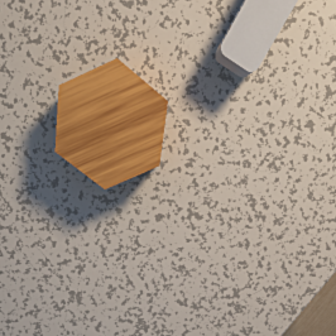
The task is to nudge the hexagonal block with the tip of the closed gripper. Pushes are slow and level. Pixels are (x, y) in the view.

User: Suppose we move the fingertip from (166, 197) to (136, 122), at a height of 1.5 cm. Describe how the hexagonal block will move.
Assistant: It slides, and turns counterclockwise by about 20° (seen from above).
